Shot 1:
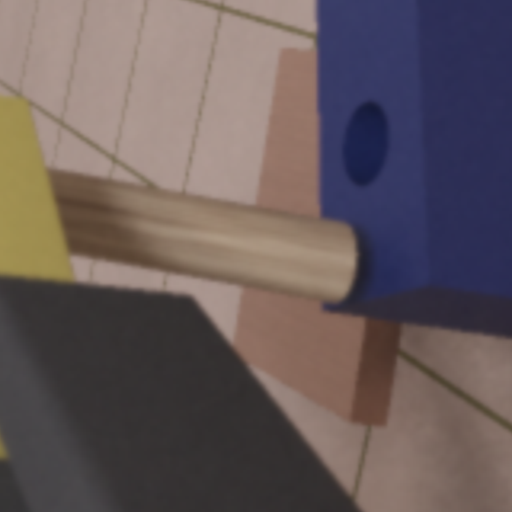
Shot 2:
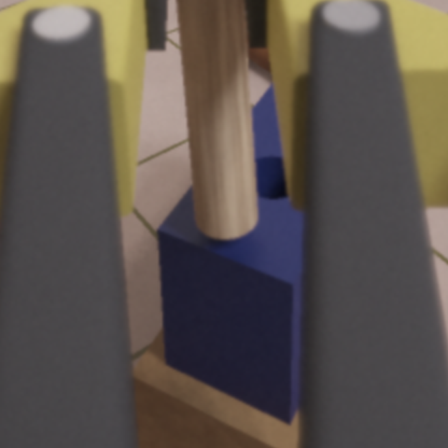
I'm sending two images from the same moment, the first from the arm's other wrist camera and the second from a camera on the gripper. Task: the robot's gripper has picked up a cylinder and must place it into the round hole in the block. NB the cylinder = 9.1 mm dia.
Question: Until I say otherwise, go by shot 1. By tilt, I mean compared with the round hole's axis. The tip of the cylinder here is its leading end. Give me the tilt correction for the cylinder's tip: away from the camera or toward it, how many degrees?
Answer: Away from the camera, 5°
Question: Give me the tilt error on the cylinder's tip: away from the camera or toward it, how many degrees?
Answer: Toward the camera, 5°
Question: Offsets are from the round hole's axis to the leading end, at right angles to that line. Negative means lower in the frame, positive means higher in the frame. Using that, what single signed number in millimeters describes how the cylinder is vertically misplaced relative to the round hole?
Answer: -13.8 mm
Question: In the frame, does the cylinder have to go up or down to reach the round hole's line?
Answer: It has to go up in the frame.
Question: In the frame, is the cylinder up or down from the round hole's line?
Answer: It's down from the line in the frame.
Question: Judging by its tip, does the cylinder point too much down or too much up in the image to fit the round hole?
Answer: down
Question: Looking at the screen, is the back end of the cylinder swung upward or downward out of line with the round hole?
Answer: upward
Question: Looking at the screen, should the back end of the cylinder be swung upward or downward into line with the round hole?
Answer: downward
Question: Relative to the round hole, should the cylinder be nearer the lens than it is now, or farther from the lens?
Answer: Farther
